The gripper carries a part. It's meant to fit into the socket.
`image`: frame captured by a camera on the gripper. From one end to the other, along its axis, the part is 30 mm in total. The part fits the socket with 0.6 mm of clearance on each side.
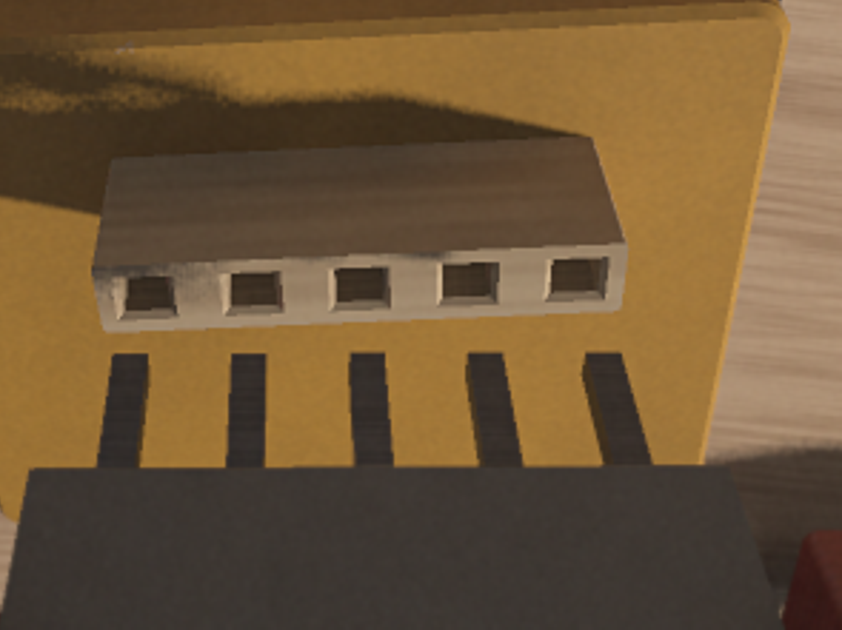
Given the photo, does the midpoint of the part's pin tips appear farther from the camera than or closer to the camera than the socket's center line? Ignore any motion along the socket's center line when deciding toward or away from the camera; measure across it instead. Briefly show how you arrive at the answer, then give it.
Leading end at (366, 364), socket at (359, 289)
Gap along the axis ≈ 7.7 mm
Pushed straight in, it lands at (360, 277)
Its miss has a component of 11.8 px closer to the camera
Scale that way ≈ 9.43 px/mm
Offset = 11.8 / 9.43 = 1.3 mm
=> closer
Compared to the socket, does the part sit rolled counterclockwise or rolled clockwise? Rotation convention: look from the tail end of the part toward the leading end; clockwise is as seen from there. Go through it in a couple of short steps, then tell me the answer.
Across its leading end, its midline runs from (113, 365) to (618, 363)
Matched to the socket, that would run from (115, 374) to (620, 353)
So it's rolled about 3° clockwise
=> clockwise
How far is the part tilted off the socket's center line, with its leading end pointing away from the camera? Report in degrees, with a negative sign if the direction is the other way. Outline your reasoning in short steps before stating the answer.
If it were straight, the part would be seen about 51° from end-on
It's seen about 51° from end-on
Its tail end leans 51 - 51 = 0°
=> 0
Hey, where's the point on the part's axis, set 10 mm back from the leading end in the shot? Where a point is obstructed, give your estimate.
(375, 498)
